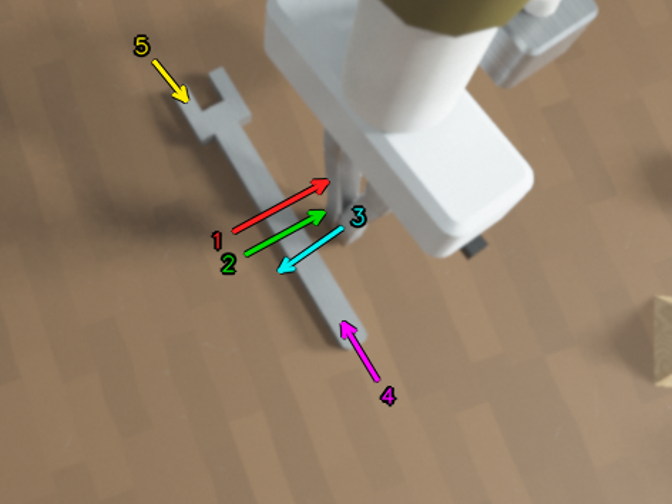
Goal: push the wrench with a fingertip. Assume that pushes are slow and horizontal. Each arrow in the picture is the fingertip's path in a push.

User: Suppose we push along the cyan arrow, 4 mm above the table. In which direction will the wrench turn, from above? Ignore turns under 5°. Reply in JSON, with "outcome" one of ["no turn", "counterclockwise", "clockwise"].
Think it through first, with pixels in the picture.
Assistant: The push goes from (341, 228) to (280, 270).
In the picture, it goes mostly left.
The center of mass is at (266, 197).
The push's line passes below the center of mass.
Pushing left, below the center of mass, turns it clockwise.
Answer: {"outcome": "clockwise"}
